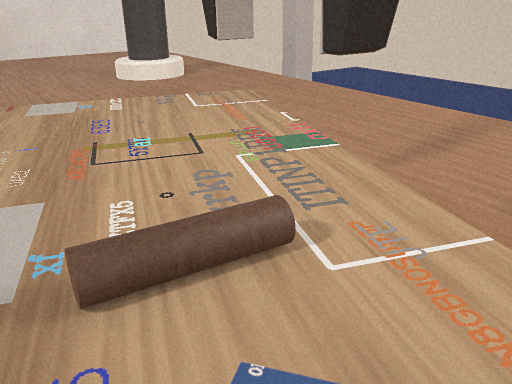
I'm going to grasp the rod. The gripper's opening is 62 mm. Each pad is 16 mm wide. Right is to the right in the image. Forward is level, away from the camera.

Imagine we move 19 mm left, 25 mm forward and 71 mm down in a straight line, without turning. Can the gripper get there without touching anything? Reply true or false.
false
